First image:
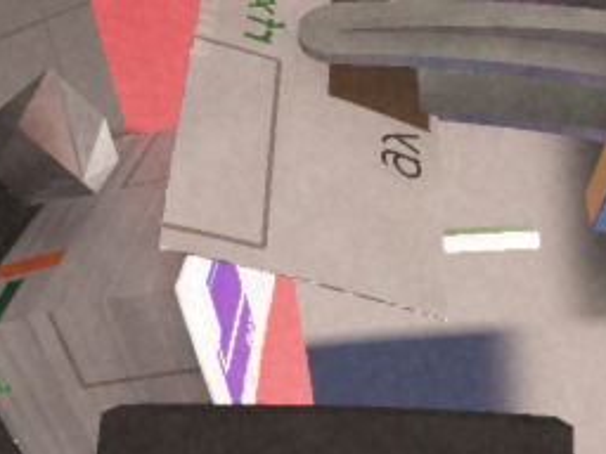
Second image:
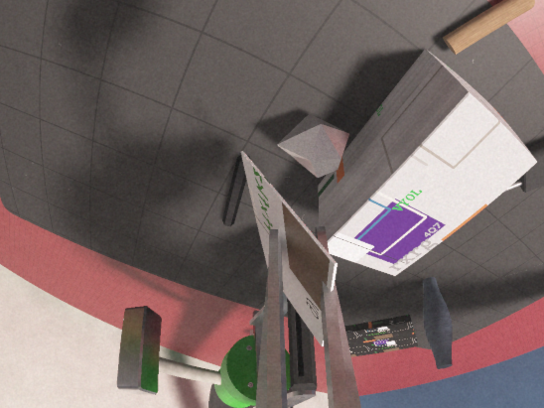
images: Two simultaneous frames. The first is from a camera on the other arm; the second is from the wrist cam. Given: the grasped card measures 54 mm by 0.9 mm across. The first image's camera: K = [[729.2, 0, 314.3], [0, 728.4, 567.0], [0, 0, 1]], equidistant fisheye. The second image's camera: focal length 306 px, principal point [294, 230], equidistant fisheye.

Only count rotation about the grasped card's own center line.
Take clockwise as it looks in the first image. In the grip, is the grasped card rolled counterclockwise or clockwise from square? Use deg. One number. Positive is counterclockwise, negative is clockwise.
-30
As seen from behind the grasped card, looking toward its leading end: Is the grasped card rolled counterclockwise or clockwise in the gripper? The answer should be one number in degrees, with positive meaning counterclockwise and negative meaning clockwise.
+30
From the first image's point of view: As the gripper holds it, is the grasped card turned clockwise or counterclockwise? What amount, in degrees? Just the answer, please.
clockwise, 30 degrees
